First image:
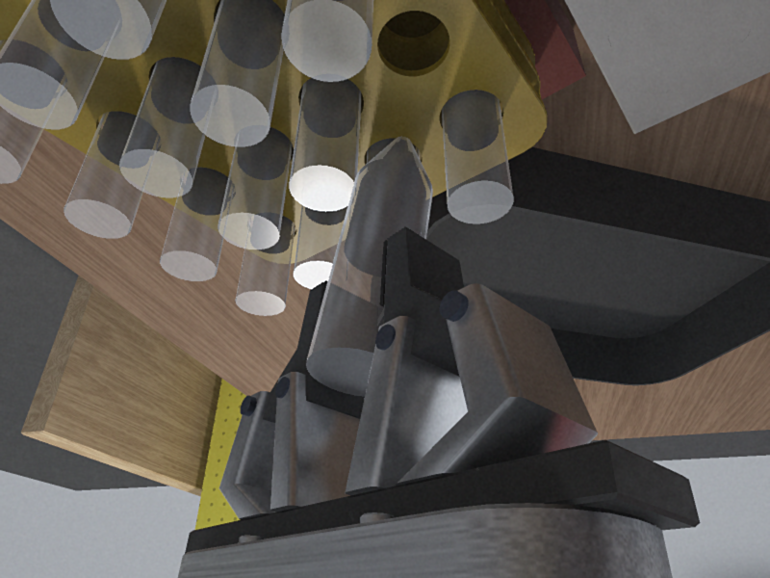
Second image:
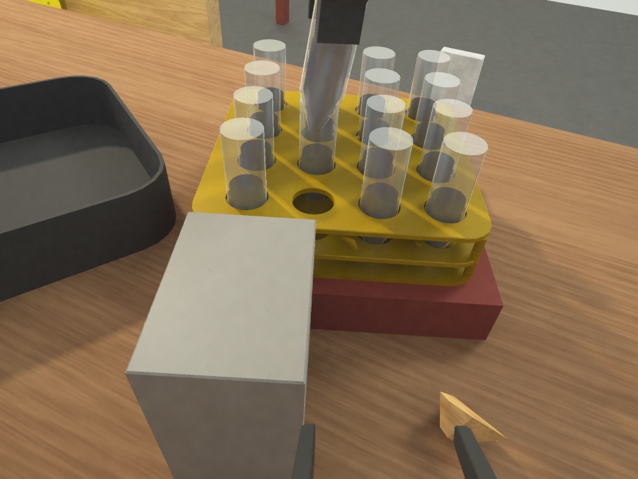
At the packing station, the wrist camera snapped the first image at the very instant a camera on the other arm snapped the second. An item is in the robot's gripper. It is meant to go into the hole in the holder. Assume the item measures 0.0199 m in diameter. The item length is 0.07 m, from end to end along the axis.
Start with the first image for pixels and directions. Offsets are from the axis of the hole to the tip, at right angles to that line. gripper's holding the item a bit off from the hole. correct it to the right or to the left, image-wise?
to the right
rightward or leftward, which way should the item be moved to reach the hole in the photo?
rightward
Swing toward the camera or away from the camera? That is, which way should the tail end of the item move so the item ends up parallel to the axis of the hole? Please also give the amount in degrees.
Away, 5 degrees
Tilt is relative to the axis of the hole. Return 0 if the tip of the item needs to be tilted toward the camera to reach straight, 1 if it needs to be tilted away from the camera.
0
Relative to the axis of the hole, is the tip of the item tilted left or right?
Right
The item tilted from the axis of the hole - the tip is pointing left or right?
Right
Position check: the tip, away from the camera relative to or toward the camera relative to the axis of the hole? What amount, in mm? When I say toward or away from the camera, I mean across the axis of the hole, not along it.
Away, 4.1 mm
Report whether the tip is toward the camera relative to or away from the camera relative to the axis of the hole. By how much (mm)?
Away, 4.1 mm
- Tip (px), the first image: (402, 144)
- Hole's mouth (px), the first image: (413, 45)
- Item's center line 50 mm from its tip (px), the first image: (372, 291)
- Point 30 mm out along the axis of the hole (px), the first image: (415, 113)
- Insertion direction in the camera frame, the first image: [0.01, -0.85, 0.52]
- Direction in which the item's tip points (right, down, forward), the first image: [0.15, -0.80, 0.58]
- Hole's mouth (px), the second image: (313, 200)
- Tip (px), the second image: (314, 130)
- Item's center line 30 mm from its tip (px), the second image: (327, 65)
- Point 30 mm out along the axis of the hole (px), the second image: (315, 149)
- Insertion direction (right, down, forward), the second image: [-0.05, 0.73, 0.69]
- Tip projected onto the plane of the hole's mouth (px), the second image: (311, 194)
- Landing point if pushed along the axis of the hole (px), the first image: (402, 58)
